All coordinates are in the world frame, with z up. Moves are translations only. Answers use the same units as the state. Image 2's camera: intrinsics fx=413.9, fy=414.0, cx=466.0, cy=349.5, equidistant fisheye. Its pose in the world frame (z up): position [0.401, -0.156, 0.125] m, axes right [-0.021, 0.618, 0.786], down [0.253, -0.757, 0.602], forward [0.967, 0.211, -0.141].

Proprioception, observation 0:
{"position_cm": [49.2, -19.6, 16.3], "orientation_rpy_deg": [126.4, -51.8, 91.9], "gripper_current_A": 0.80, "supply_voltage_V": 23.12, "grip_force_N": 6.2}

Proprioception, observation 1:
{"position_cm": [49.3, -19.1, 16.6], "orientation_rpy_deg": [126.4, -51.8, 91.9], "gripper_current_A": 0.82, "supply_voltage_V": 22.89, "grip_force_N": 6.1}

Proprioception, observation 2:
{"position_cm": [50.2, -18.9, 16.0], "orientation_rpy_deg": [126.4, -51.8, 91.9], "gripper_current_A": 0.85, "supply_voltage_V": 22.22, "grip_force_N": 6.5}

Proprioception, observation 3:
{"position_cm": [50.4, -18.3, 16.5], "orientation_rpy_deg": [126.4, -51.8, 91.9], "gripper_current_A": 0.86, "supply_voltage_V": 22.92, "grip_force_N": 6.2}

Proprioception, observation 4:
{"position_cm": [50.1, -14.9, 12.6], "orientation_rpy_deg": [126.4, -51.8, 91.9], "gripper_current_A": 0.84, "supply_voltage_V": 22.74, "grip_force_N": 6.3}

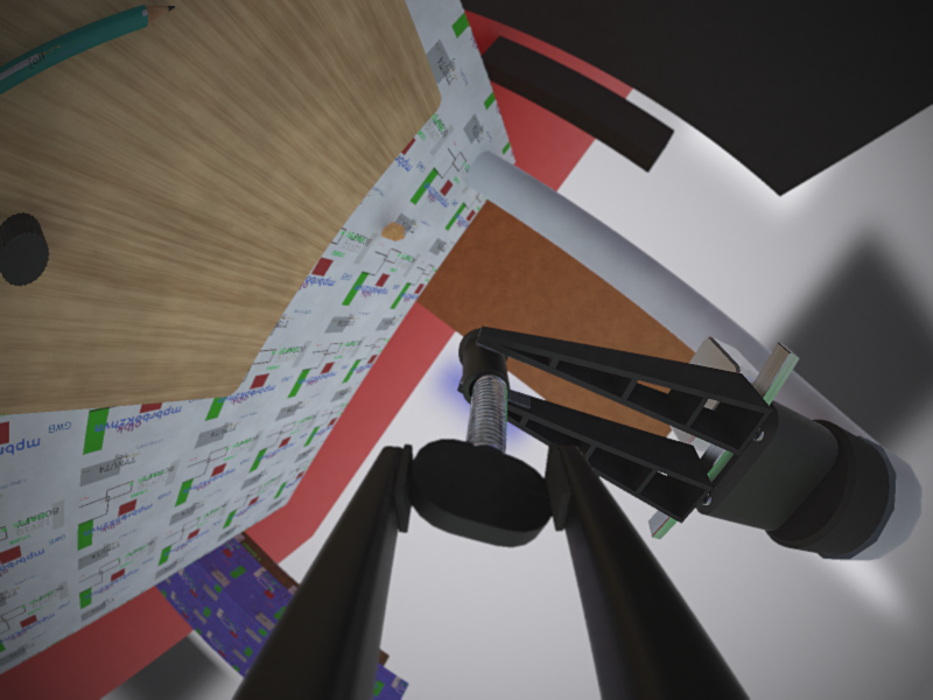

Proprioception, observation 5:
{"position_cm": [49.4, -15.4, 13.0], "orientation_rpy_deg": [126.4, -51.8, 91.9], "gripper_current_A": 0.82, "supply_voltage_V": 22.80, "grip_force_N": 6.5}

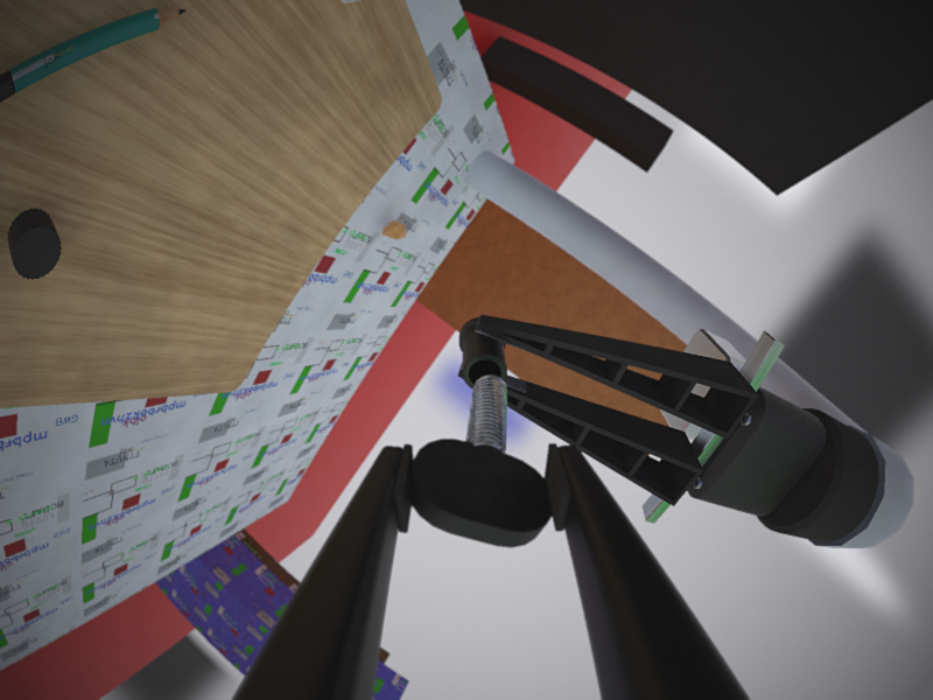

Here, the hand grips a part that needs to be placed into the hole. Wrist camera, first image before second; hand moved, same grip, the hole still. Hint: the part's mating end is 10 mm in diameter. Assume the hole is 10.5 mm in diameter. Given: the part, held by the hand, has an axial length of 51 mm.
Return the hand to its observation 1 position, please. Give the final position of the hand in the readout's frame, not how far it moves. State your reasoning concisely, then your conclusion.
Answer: Now at [49.4, -15.4, 13.0]
Move by [-0.1, -3.7, 3.6]
x: 49.4 - 0.1 = 49.3
y: -15.4 - 3.7 = -19.1
z: 13.0 + 3.6 = 16.6
Final answer: [49.3, -19.1, 16.6]

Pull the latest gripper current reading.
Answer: 0.82 A

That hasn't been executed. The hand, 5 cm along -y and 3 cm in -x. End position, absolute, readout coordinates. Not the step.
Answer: [46.4, -20.4, 13.0]
